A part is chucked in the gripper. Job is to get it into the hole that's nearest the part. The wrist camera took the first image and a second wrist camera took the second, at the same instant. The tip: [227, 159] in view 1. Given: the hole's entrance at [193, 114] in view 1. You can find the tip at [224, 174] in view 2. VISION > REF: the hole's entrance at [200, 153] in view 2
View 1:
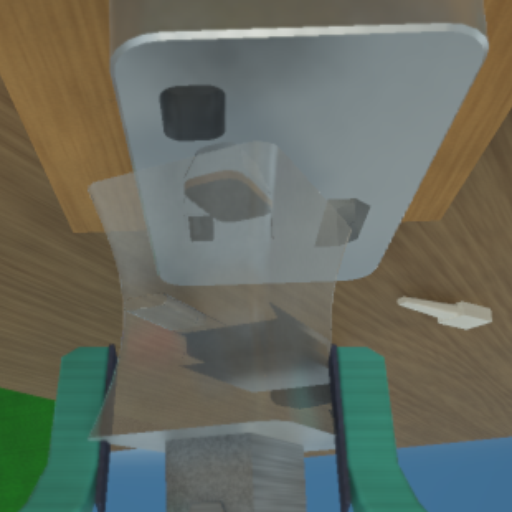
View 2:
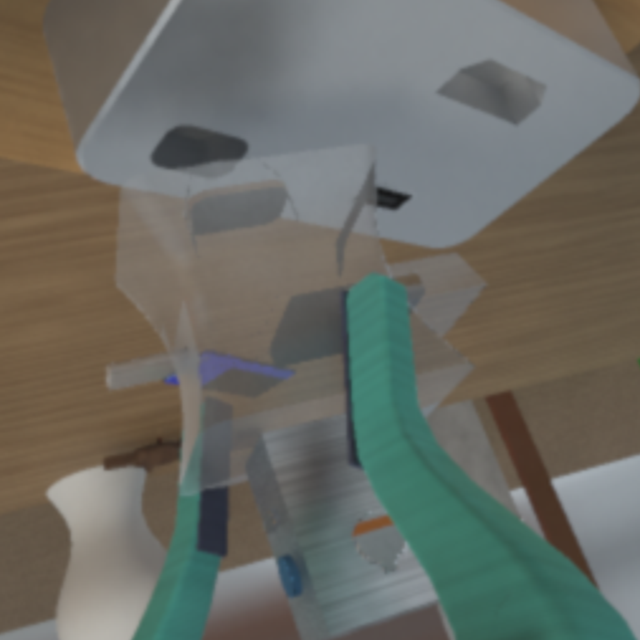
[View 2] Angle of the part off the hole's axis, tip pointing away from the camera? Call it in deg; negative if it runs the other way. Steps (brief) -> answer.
Tip at [224, 174]
50 mm back along its center line: [343, 497]
If it were straight, that would be at [335, 498]
The difference has a component of 2.2 px away from the camera
At about 1.74 px/mm, that's 2.2 / 1.74 = 1.3 mm
Its tail end leans asin(1.3 / 50) = 1° that way, so its tip points towards the camera
So: -1

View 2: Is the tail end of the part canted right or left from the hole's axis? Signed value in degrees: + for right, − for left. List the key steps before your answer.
Tip at [224, 174]
50 mm back along its center line: [343, 497]
If it were straight, that would be at [335, 498]
The difference has a component of 8.3 px right
At about 8.1 px/mm, that's 8.3 / 8.1 = 1.0 mm
Its tail end leans asin(1.0 / 50) = 1° that way, so its tip points left
So: 1

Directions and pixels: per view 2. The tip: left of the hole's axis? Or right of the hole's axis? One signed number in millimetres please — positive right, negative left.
2.4

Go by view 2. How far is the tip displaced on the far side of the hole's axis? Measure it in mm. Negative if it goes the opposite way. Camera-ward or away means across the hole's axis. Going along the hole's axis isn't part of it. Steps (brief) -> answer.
View 2: tip at [224, 174], hole at [200, 153]
View 1: tip at [227, 159], hole at [193, 114]
Let g be the gap along the axis, d the offset away from view 2's camera, and s the offset to the right in view 2
s ≈ 2.4 mm
In view 2 it looks 3.8 mm out along the axis: 0.79 g + 0.61 d - 0.01 s = 3.8
In view 1 it looks 4.7 mm across the axis (right is positive): -0.69 d + 0.73 s = 4.7
Solving: g = 8.1 mm, d = -4.3 mm
So: -4.3

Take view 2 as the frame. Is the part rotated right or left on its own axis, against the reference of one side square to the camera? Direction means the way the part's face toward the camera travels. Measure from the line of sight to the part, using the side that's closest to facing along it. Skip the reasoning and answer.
right

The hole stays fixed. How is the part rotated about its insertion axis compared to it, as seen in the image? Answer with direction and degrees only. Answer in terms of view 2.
counterclockwise 26 degrees

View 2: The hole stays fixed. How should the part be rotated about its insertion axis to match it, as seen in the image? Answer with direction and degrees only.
clockwise 26 degrees

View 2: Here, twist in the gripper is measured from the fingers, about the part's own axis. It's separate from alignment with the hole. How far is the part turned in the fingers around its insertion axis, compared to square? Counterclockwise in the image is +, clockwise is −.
26°

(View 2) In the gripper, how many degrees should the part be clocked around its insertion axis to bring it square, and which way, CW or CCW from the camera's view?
26° CW
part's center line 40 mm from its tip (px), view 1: [237, 433]
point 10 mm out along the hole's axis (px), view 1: [195, 176]
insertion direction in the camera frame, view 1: [-0.04, -0.98, 0.21]
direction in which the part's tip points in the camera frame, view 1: [-0.03, -0.98, 0.18]
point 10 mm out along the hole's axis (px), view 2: [218, 205]
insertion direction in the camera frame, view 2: [-0.30, -0.89, 0.35]
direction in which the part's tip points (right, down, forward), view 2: [-0.32, -0.89, 0.33]
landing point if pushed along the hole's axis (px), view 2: [209, 130]
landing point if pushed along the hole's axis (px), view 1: [225, 108]
